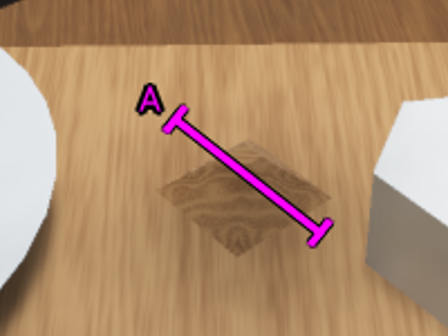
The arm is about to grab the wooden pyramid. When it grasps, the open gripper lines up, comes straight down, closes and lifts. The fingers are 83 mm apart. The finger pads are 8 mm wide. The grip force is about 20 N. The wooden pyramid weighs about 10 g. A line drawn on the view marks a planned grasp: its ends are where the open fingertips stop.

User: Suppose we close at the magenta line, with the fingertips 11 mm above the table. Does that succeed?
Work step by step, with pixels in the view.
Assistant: Open fingertips: (175, 119) and (320, 232)
Way in: clear.
The fingers overlap it by 8 mm from their tips.
They meet a corner or a slope.
That's too steep for friction to hold.
Answer: No
